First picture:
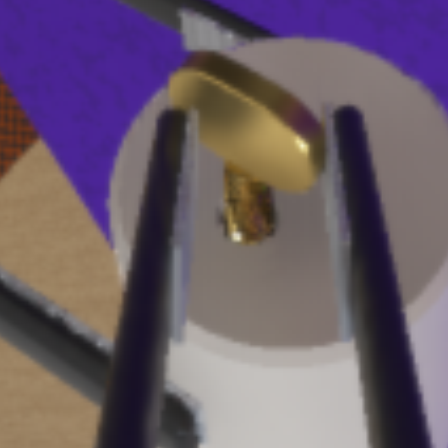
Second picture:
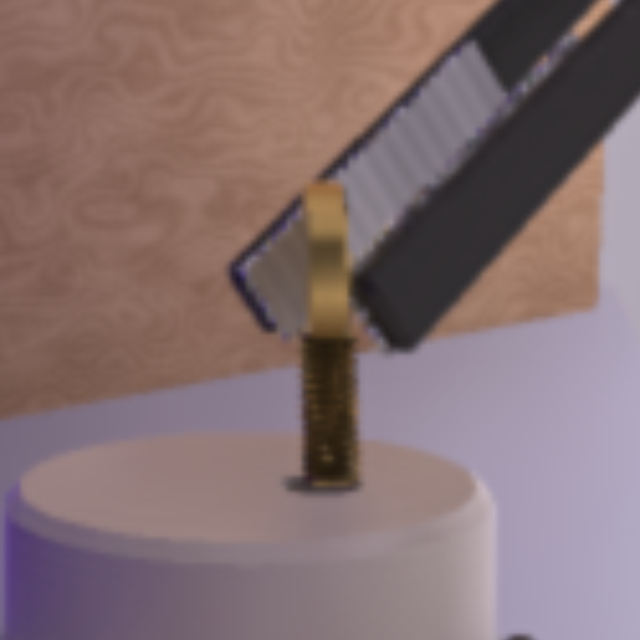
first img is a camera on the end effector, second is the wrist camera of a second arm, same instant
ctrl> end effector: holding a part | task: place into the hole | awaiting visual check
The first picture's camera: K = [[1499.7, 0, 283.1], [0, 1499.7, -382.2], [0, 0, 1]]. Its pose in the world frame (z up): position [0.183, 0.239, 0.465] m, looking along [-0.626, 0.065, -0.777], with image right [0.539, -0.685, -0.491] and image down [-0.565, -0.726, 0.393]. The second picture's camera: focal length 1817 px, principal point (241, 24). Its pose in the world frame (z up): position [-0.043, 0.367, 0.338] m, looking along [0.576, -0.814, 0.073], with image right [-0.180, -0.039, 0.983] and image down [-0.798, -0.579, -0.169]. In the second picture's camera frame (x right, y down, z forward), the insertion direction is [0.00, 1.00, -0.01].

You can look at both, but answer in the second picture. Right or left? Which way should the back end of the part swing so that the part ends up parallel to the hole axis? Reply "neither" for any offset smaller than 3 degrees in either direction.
neither

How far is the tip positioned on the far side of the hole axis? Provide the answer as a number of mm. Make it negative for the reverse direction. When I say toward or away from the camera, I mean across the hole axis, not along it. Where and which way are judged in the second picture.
1

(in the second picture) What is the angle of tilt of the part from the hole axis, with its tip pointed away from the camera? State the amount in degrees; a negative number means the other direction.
-2
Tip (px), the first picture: (249, 223)
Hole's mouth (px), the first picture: (249, 215)
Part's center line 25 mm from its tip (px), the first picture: (247, 101)
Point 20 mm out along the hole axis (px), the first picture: (240, 119)
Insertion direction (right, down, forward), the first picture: [0.04, 0.80, 0.60]
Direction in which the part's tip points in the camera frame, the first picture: [0.00, 0.80, 0.60]
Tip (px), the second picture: (331, 479)
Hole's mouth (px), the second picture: (320, 484)
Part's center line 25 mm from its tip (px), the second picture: (324, 218)
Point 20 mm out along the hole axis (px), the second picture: (319, 275)
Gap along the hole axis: 0 mm
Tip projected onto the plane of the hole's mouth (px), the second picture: (331, 482)
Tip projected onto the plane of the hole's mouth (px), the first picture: (249, 224)
